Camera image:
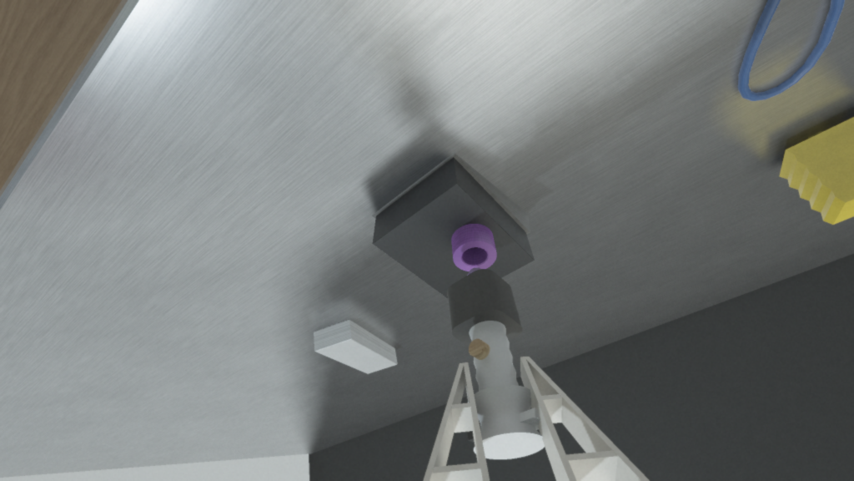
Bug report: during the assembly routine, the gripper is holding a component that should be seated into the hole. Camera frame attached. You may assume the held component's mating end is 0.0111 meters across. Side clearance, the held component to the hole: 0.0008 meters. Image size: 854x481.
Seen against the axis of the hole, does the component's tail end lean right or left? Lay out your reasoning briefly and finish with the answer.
Tip at (475,272)
50 mm back along its center line: (494,366)
If it were straight, that would be at (489,366)
The difference has a component of 4.7 px right
At about 2.58 px/mm, that's 4.7 / 2.58 = 1.8 mm
Its tail end leans asin(1.8 / 50) = 2° that way, so its tip points left
So: Right
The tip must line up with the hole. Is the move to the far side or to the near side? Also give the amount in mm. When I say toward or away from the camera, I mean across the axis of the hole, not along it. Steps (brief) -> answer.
Tip at (475,272), hole at (474,257)
Gap along the axis ≈ 8.4 mm
Pushed straight in, it lands at (473,259)
Its miss has a component of 2.4 px to the far side
Scale that way ≈ 1.38 px/mm
Offset = 2.4 / 1.38 = 1.7 mm
So: 1.7 mm to the near side
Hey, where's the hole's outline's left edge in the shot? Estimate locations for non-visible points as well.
(462,258)
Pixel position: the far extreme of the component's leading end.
(476,276)
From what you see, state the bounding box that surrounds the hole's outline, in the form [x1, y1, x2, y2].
[462, 247, 487, 265]
